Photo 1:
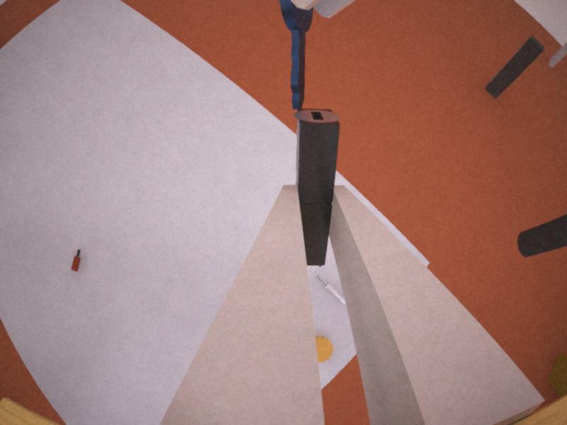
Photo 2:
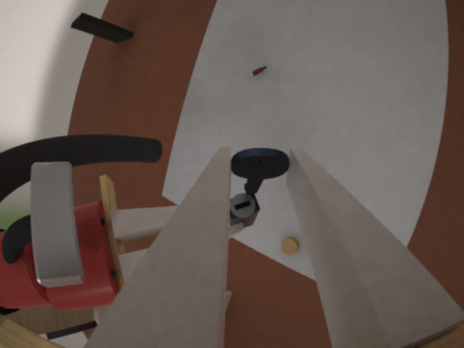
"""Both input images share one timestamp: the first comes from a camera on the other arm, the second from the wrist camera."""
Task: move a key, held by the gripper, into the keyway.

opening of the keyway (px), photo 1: (317, 115)
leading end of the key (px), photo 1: (297, 108)
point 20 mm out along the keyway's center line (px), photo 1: (319, 51)
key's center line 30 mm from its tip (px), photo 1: (298, 17)
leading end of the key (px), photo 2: (248, 192)
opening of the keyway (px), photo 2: (242, 205)
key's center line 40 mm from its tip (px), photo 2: (261, 162)
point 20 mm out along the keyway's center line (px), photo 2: (243, 195)
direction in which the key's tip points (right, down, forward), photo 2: [-0.07, 0.38, 0.92]
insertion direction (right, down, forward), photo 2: [0.01, 0.36, 0.93]
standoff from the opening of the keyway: 0.0007 m
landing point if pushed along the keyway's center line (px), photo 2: (248, 192)
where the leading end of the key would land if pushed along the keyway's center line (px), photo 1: (297, 110)
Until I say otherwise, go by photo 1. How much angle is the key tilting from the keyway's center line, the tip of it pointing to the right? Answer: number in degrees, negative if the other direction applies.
0
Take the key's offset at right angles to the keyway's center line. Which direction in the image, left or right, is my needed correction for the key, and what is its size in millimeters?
Right, 6.3 mm
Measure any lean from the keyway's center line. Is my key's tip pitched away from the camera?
No.
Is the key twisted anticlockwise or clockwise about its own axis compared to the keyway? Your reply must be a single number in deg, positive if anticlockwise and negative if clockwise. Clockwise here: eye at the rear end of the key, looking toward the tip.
-19
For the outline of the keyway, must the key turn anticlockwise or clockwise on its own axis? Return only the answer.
anticlockwise
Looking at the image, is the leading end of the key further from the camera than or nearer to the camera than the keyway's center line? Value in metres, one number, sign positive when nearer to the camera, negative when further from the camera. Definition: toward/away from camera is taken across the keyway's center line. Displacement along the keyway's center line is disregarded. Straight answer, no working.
-0.0051
